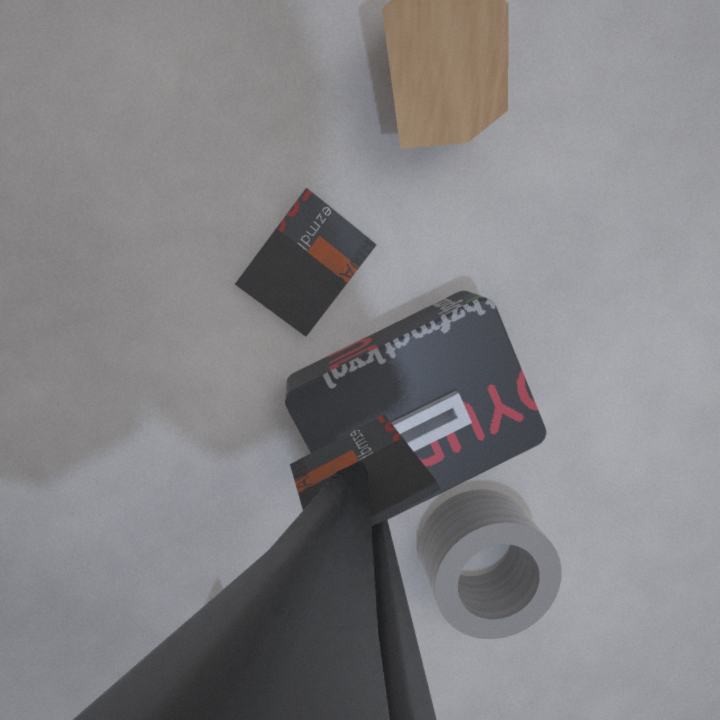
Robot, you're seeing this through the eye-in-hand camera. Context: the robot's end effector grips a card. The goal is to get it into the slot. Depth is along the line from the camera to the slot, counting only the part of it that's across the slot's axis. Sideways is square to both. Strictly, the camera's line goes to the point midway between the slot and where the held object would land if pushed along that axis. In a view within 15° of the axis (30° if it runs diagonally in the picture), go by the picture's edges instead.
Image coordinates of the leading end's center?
(339, 442)
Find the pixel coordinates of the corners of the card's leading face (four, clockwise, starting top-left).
(289, 463), (384, 414), (388, 421), (293, 471)
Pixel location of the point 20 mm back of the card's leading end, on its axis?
(361, 485)
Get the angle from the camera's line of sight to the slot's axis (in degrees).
24
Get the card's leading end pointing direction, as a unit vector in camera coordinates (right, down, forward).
[-0.24, -0.27, 0.93]
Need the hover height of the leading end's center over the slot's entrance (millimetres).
17.2
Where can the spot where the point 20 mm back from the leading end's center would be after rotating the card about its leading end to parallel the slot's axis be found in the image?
(348, 480)
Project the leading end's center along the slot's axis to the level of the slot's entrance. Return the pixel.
(333, 417)
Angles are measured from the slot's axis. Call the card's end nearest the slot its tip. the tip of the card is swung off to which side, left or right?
left
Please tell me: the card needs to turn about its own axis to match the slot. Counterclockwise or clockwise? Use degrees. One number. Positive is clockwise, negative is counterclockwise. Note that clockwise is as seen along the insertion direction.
-1
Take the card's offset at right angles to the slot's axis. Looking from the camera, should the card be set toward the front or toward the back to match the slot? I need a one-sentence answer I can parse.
It should be set toward the back.
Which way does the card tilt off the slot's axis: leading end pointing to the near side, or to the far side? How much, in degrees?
6° to the near side
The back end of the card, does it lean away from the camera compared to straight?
Yes
